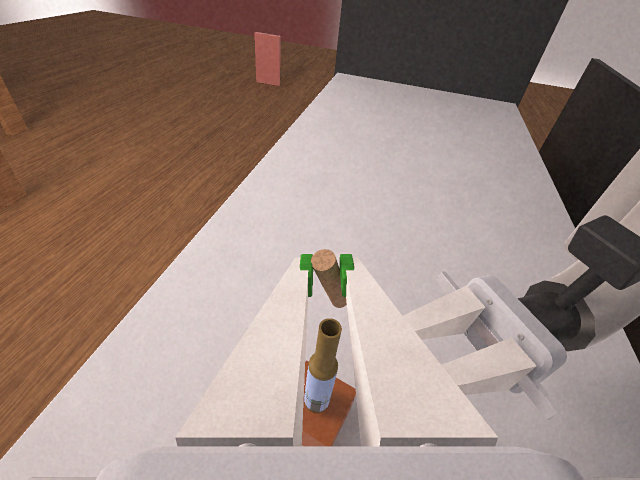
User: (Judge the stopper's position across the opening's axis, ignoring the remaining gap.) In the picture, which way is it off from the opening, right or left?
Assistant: right
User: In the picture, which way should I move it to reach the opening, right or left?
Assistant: left
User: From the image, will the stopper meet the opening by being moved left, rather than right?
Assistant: Yes
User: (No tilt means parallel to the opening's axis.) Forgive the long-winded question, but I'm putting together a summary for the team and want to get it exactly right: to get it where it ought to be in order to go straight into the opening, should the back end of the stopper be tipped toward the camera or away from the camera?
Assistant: Away
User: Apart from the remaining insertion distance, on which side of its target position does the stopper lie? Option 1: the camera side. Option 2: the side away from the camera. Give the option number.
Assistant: 1
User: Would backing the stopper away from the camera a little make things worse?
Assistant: No
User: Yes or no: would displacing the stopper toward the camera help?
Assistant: No
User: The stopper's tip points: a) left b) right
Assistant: b
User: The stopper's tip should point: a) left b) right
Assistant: a
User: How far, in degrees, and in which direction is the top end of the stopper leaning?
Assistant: 16° to the left
